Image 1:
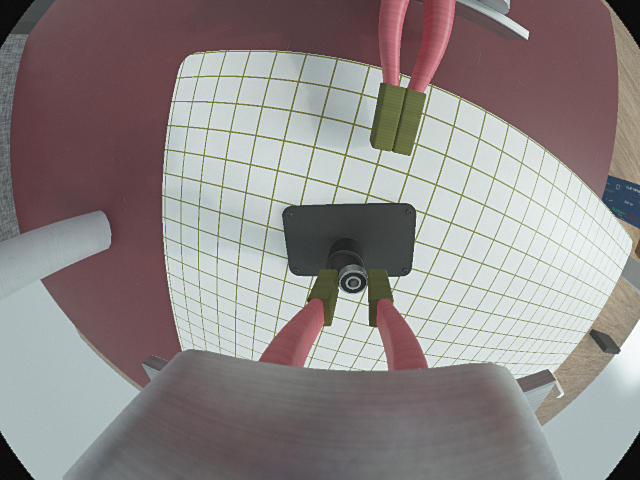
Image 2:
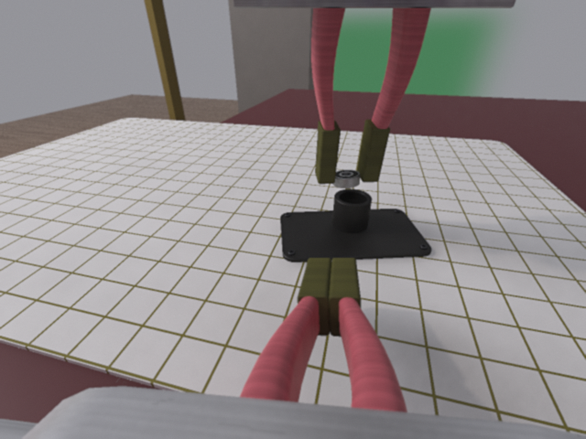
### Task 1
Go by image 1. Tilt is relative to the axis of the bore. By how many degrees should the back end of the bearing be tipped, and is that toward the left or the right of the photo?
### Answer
5.8°, toward the left.

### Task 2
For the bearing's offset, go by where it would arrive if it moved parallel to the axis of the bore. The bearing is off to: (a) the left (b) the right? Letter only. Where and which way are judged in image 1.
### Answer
b

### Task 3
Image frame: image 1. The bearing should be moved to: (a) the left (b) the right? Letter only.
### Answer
a

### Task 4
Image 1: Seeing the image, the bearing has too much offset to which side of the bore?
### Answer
The right
